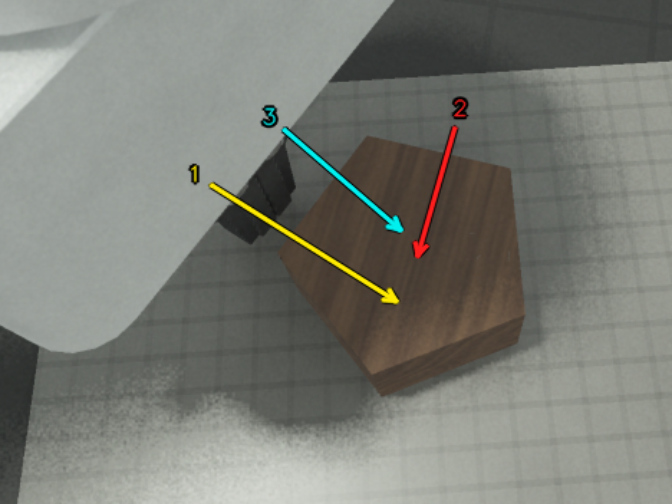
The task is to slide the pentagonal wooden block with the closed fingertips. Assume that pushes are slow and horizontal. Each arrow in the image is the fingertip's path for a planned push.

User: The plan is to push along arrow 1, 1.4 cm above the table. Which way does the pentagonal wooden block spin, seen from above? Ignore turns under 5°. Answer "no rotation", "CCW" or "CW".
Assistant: CCW

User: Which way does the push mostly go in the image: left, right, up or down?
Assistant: right

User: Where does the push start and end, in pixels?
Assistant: From (211, 185) to (396, 301)
